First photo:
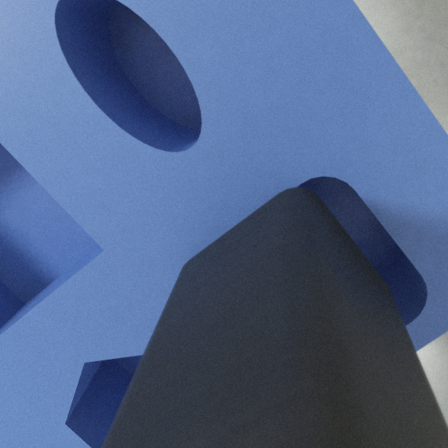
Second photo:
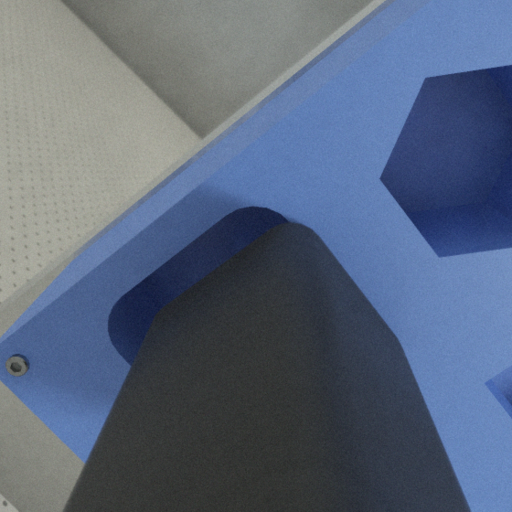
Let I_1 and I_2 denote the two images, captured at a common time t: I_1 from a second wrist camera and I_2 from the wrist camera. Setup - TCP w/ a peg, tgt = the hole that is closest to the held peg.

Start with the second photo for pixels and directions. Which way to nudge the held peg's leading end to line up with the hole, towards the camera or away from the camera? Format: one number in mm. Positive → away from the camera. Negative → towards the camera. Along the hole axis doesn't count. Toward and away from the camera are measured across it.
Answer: 0
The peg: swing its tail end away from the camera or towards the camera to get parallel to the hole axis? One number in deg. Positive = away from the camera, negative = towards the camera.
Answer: +1
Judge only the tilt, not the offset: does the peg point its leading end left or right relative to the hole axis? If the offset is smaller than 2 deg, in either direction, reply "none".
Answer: none
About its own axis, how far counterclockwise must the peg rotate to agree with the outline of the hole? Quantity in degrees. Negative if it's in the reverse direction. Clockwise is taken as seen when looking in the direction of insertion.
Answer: +1
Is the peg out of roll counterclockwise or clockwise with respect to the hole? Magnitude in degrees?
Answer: 1 deg clockwise
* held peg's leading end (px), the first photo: (286, 290)
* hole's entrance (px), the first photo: (313, 288)
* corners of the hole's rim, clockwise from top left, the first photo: (182, 274), (331, 160), (441, 301), (298, 398)
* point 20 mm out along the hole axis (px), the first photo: (318, 331)
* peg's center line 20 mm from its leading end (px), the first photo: (286, 335)
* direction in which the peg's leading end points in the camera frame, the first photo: [-0.02, -0.32, 0.95]
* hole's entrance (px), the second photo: (244, 338)
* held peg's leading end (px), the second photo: (277, 344)
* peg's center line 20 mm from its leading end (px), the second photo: (277, 397)
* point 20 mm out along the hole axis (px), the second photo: (239, 391)
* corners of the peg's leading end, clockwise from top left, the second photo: (136, 326), (298, 208), (416, 362), (259, 465)
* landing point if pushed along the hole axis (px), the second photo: (277, 340)
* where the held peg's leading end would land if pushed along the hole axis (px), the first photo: (286, 287)
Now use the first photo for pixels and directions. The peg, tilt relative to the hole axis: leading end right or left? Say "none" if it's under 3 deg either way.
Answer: none
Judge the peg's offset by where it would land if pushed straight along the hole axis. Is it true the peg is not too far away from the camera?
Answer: Yes
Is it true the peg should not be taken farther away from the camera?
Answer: No
